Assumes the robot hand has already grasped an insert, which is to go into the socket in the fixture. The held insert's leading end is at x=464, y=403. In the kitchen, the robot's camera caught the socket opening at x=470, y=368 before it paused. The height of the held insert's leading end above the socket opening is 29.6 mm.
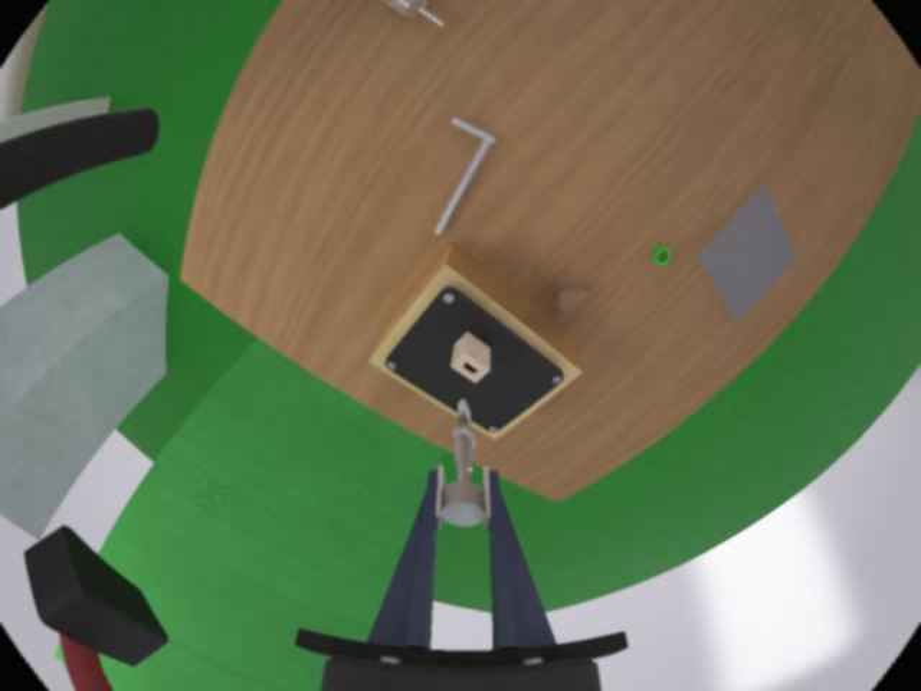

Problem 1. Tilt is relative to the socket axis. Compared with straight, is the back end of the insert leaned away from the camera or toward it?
Toward the camera
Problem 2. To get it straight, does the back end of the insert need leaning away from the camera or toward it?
Away from the camera
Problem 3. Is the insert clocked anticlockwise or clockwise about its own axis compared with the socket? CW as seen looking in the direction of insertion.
clockwise
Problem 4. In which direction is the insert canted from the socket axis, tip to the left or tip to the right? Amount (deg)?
3.9 degrees left
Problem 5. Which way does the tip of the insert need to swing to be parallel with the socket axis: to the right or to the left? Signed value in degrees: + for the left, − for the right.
-3.9
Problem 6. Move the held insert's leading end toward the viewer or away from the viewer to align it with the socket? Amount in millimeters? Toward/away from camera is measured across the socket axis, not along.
0.8 mm away
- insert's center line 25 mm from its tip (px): x=463, y=439
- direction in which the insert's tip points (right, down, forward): [0.01, -0.50, 0.87]
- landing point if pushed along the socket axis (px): x=468, y=367
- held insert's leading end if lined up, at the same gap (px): x=466, y=404
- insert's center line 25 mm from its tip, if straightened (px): x=459, y=441
